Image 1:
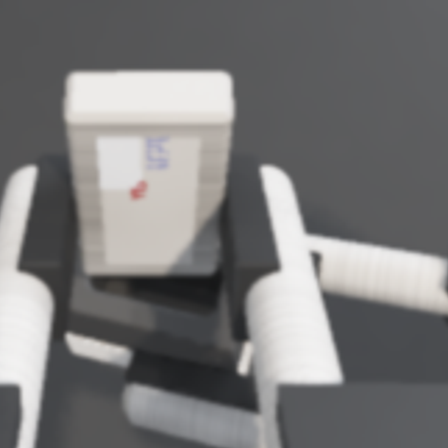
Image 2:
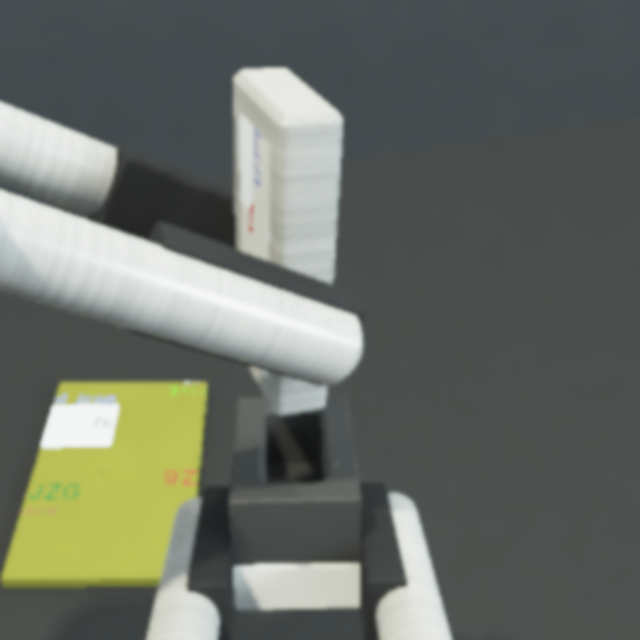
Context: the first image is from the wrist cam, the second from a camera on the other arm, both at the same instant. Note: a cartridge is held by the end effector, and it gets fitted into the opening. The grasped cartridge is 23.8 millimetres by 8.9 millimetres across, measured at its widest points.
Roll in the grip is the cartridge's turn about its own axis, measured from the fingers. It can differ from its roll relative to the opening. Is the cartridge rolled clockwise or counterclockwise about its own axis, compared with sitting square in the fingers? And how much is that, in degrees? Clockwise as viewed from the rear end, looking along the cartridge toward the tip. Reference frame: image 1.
0 degrees
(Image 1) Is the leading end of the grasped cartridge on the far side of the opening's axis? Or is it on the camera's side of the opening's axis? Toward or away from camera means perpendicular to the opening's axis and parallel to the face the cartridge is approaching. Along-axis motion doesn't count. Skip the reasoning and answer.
camera's side
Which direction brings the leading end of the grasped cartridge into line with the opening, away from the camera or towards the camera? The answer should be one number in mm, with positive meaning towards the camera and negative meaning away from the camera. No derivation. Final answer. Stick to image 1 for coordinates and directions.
-3
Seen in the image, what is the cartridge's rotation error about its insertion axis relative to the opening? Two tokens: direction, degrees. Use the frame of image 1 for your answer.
anticlockwise 18
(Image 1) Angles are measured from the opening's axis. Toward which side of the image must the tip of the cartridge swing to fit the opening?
Right
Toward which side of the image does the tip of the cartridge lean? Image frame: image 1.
Left
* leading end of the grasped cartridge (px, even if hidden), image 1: (148, 254)
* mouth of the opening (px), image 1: (155, 276)
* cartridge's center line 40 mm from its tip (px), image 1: (148, 125)
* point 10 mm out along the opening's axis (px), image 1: (149, 252)
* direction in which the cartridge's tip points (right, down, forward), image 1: [0.01, 0.62, 0.79]
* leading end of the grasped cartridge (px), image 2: (279, 377)
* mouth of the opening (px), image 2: (293, 442)
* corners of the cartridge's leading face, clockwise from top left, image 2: (242, 348), (278, 343), (318, 409), (279, 416)
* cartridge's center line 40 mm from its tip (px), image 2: (284, 147)
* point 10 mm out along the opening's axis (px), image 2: (292, 393)
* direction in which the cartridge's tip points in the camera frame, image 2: [-0.03, 0.80, 0.60]
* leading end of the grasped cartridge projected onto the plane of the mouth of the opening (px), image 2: (281, 445)
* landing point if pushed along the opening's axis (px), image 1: (158, 288)
